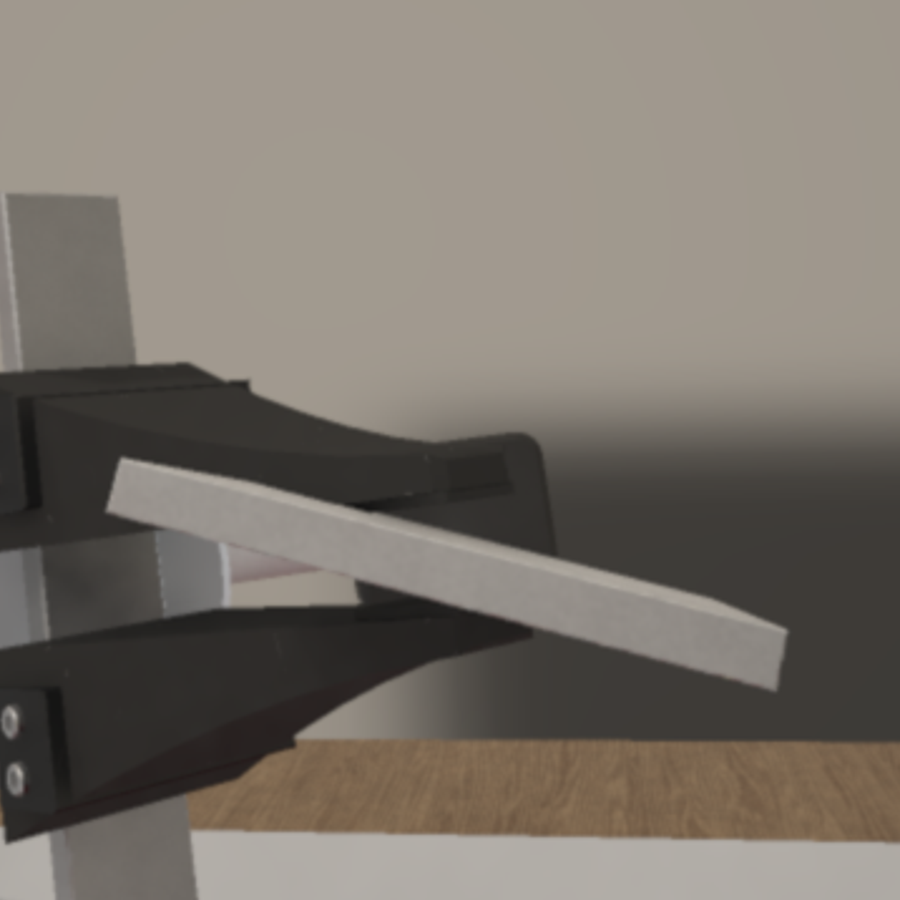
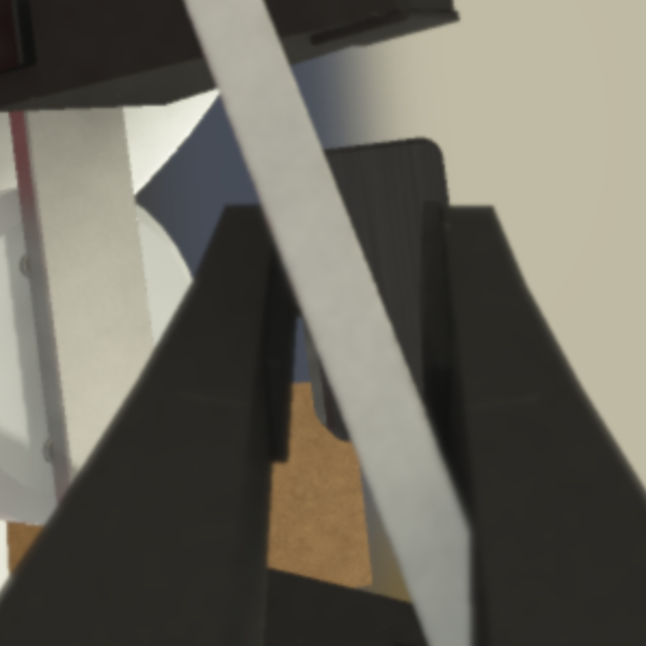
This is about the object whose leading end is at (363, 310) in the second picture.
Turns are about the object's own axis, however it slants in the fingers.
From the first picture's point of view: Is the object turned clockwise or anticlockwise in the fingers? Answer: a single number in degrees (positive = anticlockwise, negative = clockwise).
-21.8
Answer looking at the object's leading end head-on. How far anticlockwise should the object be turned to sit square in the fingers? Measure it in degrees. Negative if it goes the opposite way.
21.8
